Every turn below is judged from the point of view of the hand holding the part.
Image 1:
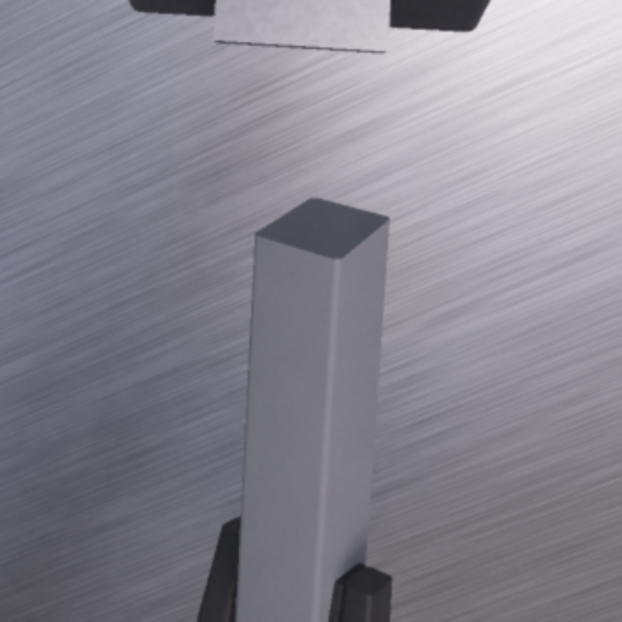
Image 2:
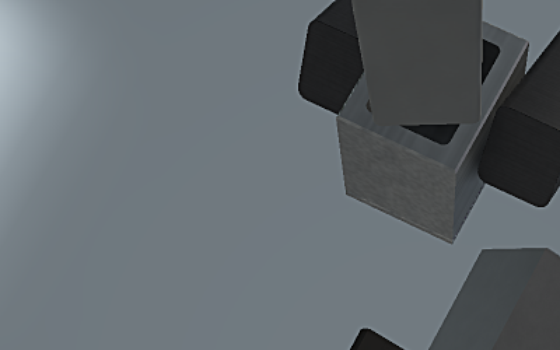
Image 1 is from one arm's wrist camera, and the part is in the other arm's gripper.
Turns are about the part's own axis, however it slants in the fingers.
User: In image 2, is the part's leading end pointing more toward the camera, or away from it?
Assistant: Away
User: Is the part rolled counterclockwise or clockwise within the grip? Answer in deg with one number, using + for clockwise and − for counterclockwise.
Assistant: 0
